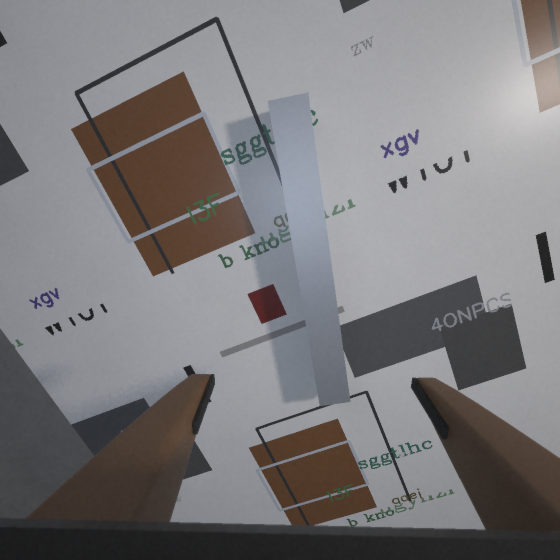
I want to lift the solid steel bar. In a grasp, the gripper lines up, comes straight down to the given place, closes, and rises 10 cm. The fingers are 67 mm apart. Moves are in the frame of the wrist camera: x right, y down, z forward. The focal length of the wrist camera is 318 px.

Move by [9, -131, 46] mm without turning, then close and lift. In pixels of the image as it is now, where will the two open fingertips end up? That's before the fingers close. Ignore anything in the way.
[251, 82] and [389, 82]

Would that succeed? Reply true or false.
false
